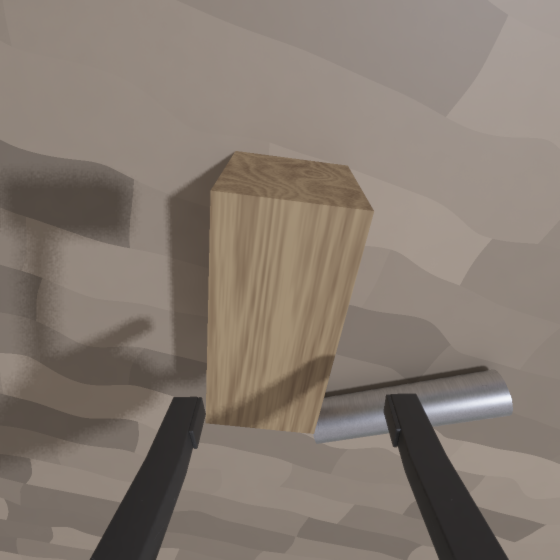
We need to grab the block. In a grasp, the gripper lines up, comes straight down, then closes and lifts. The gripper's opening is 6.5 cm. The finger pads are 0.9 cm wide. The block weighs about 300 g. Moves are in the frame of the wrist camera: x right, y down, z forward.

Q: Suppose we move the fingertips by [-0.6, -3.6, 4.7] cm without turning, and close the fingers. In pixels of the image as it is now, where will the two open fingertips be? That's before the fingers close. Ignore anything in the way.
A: [211, 300] and [343, 296]

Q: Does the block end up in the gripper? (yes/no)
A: yes
